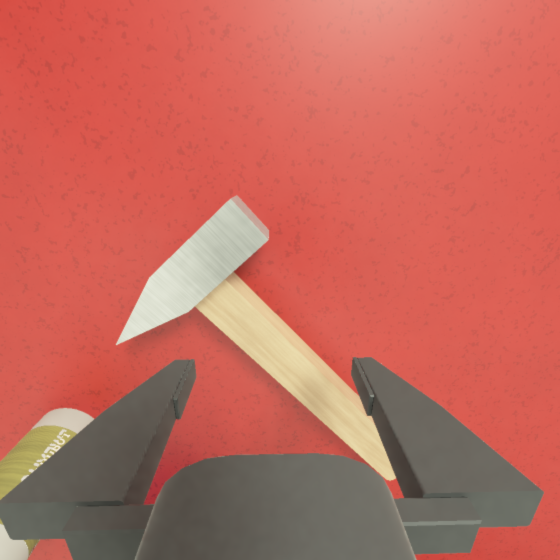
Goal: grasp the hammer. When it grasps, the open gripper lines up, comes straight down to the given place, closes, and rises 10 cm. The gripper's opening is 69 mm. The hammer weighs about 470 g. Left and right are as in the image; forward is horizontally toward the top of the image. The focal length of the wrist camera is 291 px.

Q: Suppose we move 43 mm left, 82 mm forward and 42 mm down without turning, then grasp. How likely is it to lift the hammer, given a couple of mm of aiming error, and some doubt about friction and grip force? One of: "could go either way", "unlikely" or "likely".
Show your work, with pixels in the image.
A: Open fingertips: [111, 171] and [255, 171]
Their height above the table: 15 mm
Way in: clear.
Between the pads: nothing. They close 7 mm to the side of it.
Answer: unlikely

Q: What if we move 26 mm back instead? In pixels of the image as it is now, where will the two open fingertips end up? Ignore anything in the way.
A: [201, 413] and [346, 410]

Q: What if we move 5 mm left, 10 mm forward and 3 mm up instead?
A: [180, 351] and [343, 349]
